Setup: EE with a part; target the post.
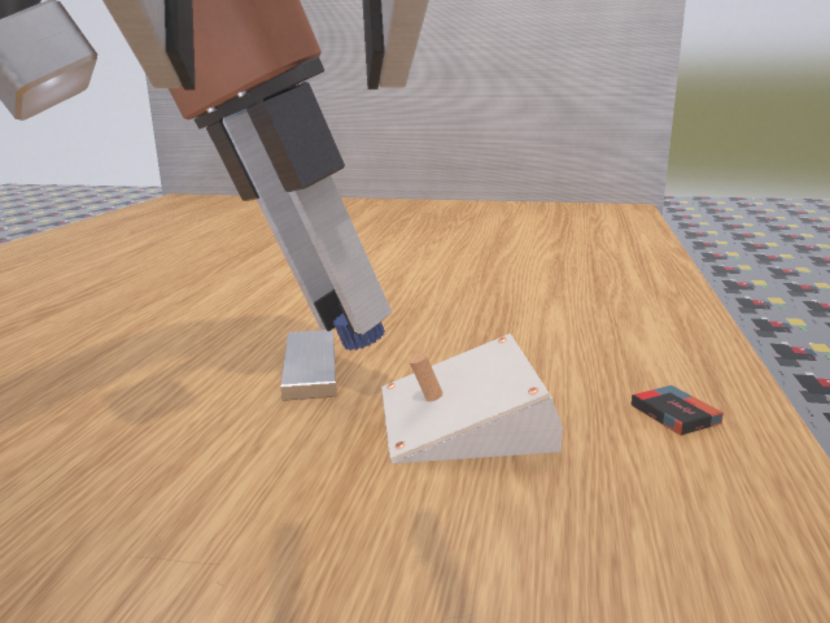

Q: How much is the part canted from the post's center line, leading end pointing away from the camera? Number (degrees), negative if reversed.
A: +1

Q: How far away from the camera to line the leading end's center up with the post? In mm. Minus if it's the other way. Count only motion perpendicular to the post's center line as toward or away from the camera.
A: -40

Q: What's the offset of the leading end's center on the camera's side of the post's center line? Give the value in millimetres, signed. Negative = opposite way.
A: -40

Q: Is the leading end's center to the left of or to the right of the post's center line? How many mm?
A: Left, 20 mm

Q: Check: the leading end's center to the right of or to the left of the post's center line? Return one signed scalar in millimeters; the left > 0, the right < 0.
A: +20

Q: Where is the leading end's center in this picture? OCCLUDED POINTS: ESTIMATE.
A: (364, 339)

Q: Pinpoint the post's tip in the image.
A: (417, 358)

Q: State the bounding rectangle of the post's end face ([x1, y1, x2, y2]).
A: [408, 353, 426, 363]

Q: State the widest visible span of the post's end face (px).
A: 19 px

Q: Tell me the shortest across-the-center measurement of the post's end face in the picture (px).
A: 8 px

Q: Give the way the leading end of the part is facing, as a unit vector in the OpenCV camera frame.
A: [0.34, 0.87, 0.35]

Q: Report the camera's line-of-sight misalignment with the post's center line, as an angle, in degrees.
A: 66°

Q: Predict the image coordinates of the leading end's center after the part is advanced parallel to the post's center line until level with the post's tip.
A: (368, 346)
